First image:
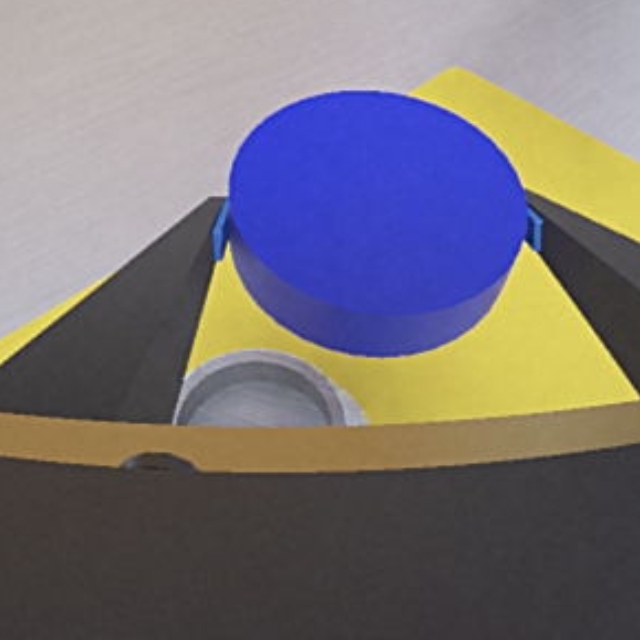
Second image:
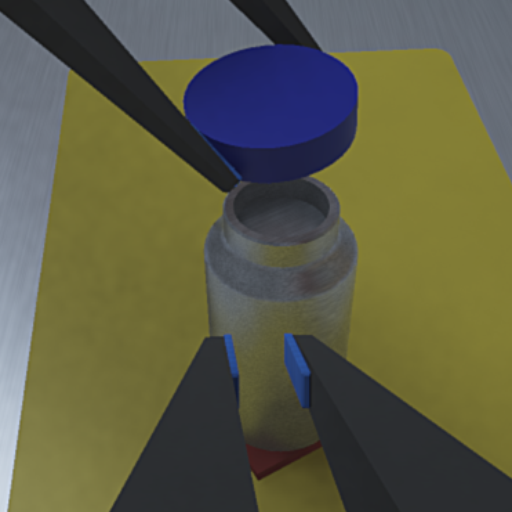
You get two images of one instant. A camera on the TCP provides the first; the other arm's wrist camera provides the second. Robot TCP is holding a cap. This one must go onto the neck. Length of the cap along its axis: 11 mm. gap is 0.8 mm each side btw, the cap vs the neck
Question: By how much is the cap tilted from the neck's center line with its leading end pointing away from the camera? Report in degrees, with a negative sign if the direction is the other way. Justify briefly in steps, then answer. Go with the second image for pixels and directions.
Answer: Leading end at (271, 127)
10 mm back along its center line: (269, 96)
If it were straight, that would be at (271, 94)
The difference has a component of 1.5 px towards the camera
At about 2.11 px/mm, that's 1.5 / 2.11 = 0.7 mm
Its back end leans asin(0.7 / 10) = 4° that way, so its leading end points away from the camera
=> 4

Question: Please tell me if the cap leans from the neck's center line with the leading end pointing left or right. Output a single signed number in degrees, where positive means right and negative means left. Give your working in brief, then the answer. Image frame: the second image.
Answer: Leading end at (271, 127)
10 mm back along its center line: (269, 96)
If it were straight, that would be at (271, 94)
The difference has a component of 2.2 px left
At about 3.98 px/mm, that's 2.2 / 3.98 = 0.6 mm
Its back end leans asin(0.6 / 10) = 3° that way, so its leading end points right
=> 3

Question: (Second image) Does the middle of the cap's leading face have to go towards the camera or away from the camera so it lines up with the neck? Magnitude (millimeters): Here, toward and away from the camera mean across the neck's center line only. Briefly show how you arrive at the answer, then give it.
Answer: The second image: leading end at (271, 127), neck at (280, 205)
The first image: leading end at (370, 235), neck at (253, 427)
Let g be the gap along the axis, d the offset away from the second image's camera, and s the offset to the right in the second image
s ≈ -3.1 mm
In the second image it looks 20.1 mm out along the axis: 0.77 g + 0.64 d + 0.01 s = 20.1
In the first image it looks 23.1 mm across the axis (right is positive): -0.91 d - 0.42 s = 23.1
Solving: g = 46.1 mm, d = -24.0 mm
=> Away, 24.0 mm

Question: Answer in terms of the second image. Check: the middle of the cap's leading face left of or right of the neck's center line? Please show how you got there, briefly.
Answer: Leading end at (271, 127), neck at (280, 205)
Gap along the axis ≈ 45.8 mm
Pushed straight on, it lands at (270, 255)
Its miss has a component of 10.1 px left
Scale that way ≈ 3.22 px/mm
Offset = 10.1 / 3.22 = 3.1 mm
=> Left
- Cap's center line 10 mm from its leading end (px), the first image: (380, 192)
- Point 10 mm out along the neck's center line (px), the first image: (249, 406)
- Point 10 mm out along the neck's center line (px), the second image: (281, 180)
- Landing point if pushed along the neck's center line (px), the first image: (359, 375)

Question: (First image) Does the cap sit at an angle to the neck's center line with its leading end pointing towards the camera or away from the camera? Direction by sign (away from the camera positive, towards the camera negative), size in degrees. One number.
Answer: 0
